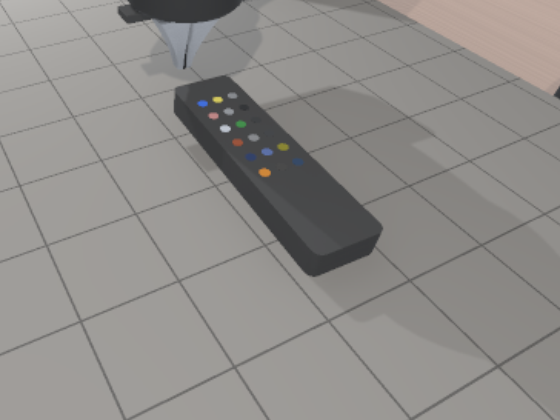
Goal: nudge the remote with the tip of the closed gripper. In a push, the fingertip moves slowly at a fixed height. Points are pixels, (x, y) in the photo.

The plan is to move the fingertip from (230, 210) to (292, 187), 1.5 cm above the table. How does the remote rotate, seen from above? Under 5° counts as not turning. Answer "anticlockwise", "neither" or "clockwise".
anticlockwise
